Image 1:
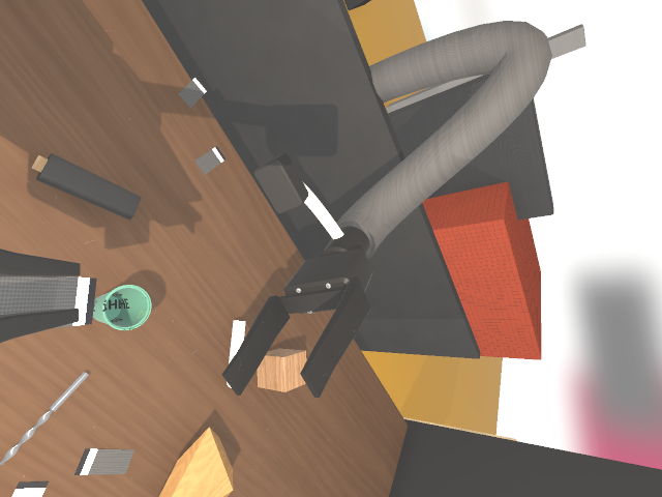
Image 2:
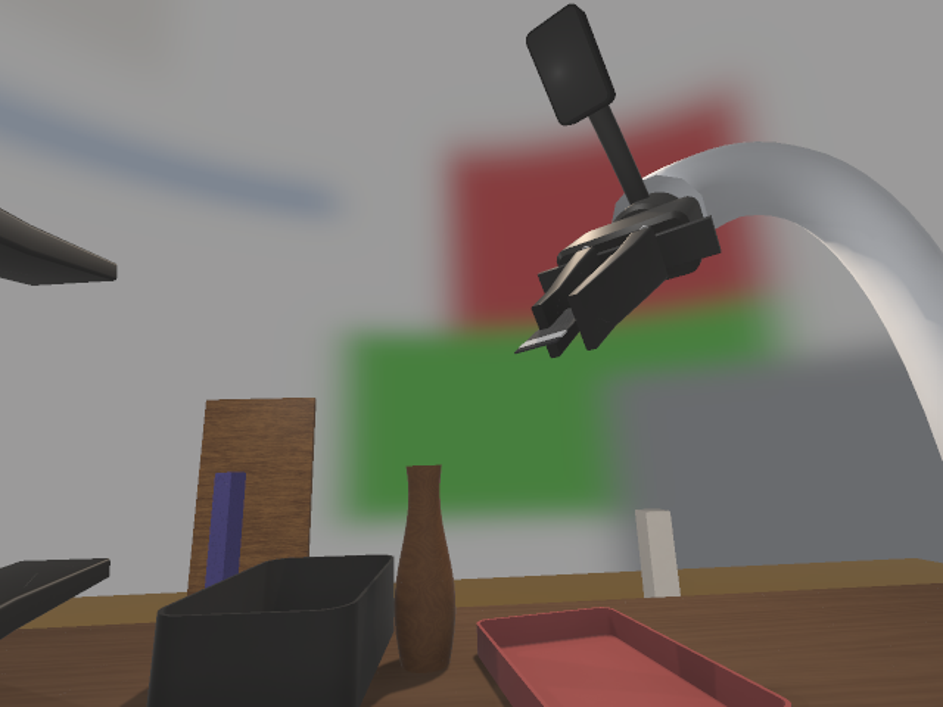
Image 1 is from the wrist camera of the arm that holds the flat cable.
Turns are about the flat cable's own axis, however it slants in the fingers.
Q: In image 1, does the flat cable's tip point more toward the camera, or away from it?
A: Away
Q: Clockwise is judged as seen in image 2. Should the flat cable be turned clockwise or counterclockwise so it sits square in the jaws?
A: Clockwise
